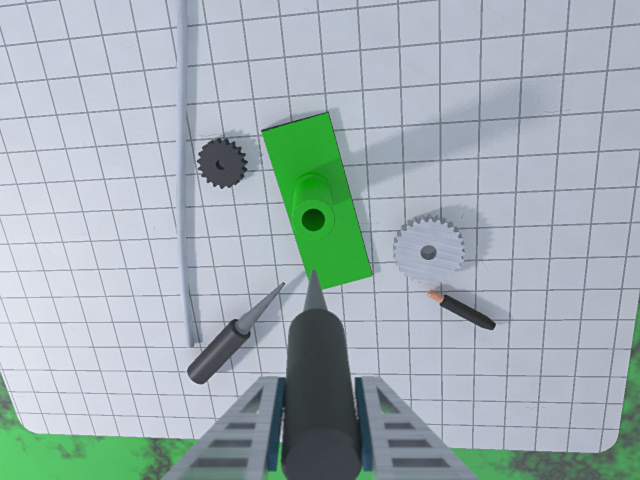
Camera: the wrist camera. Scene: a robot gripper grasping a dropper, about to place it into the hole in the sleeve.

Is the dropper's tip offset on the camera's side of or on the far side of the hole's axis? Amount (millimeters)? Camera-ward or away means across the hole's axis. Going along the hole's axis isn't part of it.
far side, 4.4 mm
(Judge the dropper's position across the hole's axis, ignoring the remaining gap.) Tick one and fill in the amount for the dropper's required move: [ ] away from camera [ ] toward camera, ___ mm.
Toward camera, 4.4 mm
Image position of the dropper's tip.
(313, 272)
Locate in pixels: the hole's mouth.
(313, 220)
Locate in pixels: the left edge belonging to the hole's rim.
(301, 220)
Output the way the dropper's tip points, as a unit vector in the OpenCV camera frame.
[-0.03, -0.33, 0.94]
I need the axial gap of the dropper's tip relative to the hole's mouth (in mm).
60.9 mm
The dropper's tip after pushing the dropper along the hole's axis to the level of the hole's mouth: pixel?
(311, 227)
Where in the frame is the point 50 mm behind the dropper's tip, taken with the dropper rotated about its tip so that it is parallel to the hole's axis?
(316, 330)
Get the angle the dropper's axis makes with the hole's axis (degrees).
0.0°
